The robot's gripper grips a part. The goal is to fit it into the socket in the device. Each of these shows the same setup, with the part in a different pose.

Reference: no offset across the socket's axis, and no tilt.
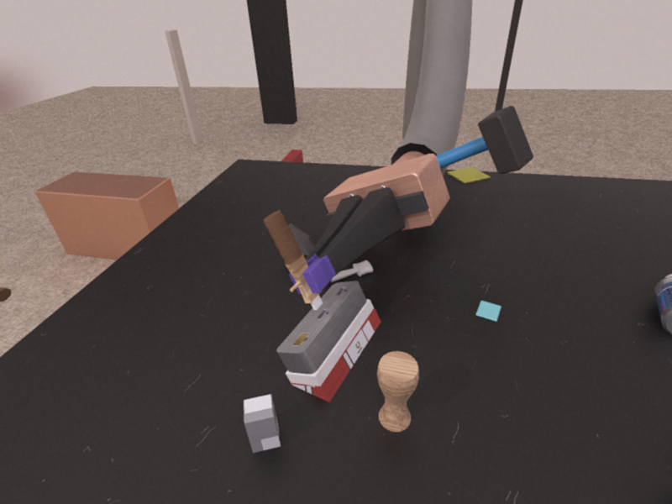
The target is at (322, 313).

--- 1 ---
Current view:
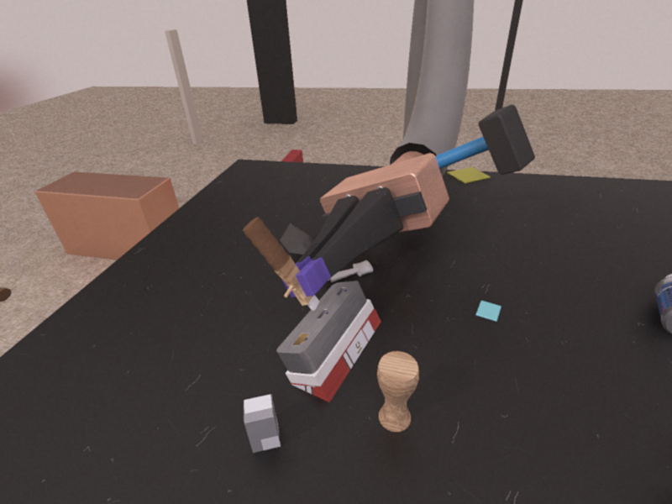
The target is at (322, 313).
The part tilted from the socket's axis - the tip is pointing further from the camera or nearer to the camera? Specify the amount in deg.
further, 2°
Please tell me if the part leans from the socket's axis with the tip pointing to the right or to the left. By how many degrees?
right, 10°
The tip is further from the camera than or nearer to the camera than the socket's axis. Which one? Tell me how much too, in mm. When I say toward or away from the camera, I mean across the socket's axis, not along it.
nearer, 6 mm
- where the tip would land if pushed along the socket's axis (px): (322, 317)
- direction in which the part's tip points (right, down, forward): [0.53, 0.75, 0.39]

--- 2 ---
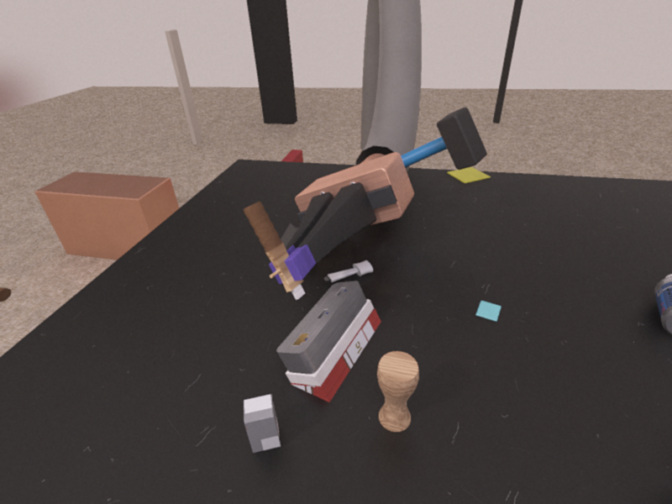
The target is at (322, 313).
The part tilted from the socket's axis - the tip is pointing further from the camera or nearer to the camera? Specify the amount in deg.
nearer, 9°
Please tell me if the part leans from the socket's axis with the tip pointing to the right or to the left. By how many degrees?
right, 1°
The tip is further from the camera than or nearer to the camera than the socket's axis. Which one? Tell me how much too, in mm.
further, 9 mm
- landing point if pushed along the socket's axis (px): (309, 314)
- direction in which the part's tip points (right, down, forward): [0.44, 0.88, 0.19]

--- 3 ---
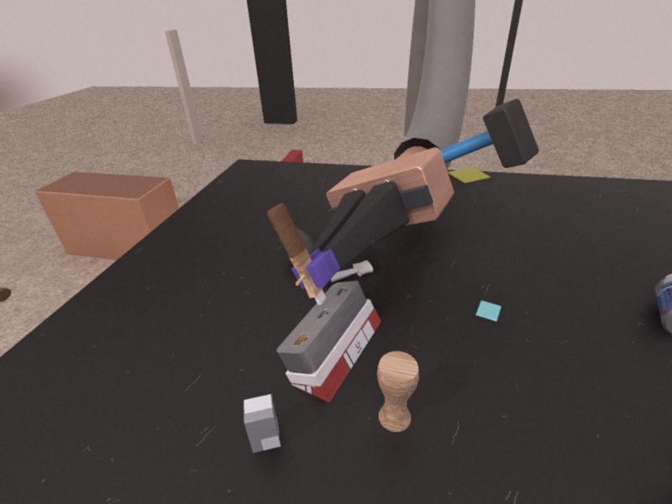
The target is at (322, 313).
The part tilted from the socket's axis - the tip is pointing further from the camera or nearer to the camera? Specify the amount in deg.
0°
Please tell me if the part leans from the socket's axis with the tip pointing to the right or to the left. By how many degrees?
0°
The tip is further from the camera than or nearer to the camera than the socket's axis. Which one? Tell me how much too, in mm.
nearer, 4 mm
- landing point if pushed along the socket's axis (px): (328, 312)
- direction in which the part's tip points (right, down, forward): [0.40, 0.85, 0.33]

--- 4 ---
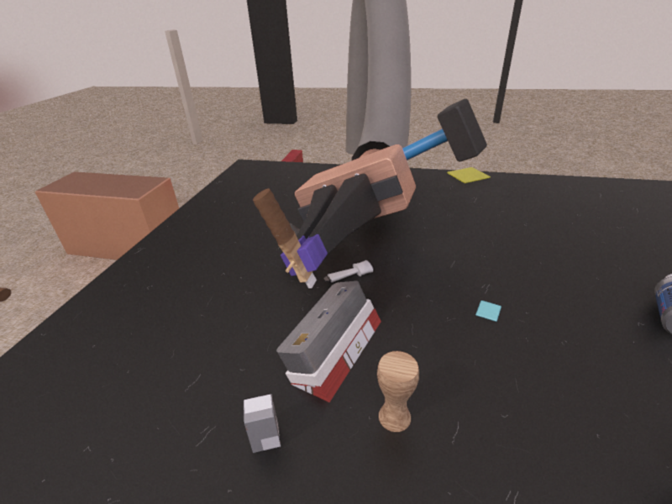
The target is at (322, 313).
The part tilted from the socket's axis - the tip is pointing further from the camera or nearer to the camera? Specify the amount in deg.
further, 8°
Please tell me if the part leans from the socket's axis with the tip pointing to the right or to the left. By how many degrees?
right, 3°
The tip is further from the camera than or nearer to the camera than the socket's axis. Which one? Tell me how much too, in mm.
further, 1 mm
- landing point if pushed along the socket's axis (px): (326, 310)
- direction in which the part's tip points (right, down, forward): [0.40, 0.79, 0.47]

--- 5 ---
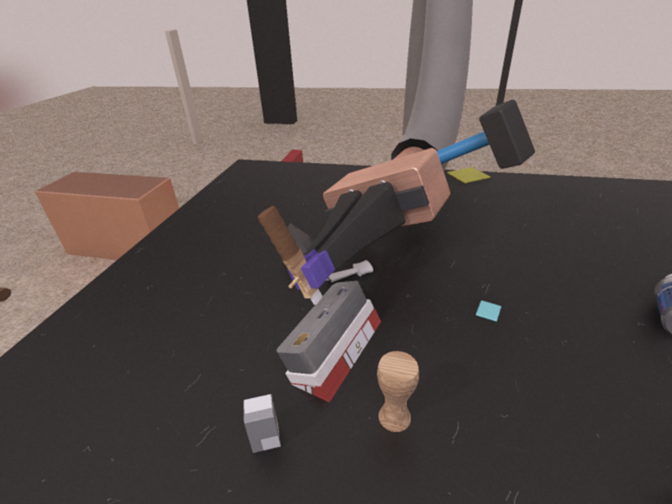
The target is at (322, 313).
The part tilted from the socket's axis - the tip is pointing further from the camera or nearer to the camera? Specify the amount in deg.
further, 3°
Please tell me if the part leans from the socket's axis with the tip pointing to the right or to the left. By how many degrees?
right, 3°
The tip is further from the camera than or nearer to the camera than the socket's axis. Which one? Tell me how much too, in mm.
nearer, 2 mm
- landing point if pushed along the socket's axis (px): (324, 313)
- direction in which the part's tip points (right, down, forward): [0.43, 0.81, 0.39]

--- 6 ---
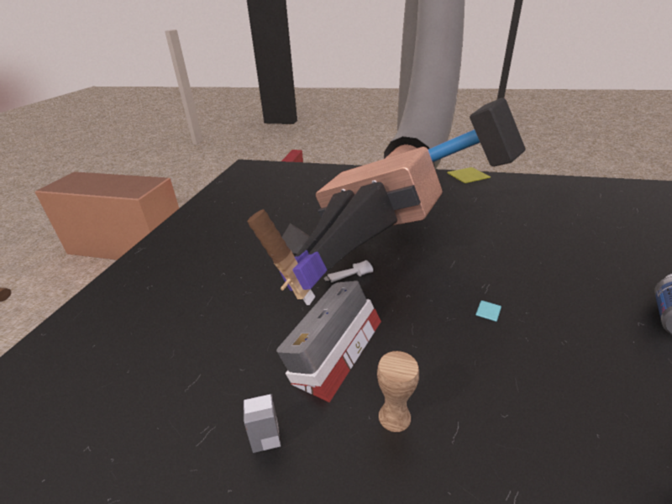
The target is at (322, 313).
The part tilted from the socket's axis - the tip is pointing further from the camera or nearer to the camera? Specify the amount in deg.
further, 4°
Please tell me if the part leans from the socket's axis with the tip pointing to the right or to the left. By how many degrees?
right, 5°
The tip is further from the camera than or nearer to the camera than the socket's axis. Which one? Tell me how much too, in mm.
further, 3 mm
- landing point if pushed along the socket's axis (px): (317, 313)
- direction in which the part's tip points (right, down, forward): [0.45, 0.79, 0.41]

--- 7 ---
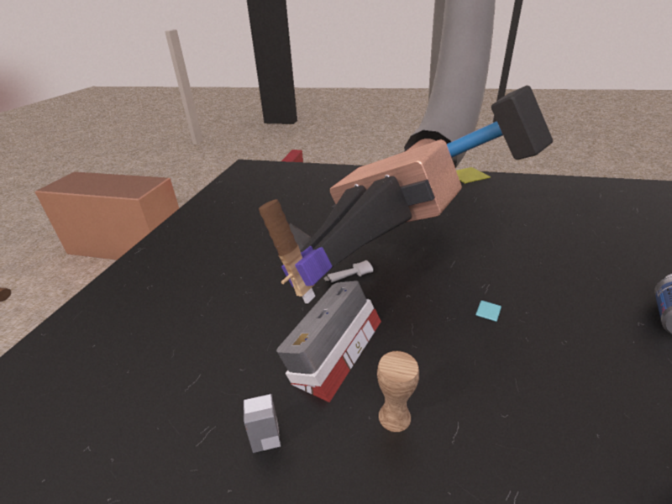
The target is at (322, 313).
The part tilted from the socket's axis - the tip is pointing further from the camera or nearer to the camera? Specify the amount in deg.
further, 4°
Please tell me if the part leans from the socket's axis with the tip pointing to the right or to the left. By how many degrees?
left, 3°
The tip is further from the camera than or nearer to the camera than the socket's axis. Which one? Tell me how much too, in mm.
nearer, 3 mm
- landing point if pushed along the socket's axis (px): (319, 317)
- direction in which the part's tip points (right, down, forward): [0.33, 0.86, 0.39]
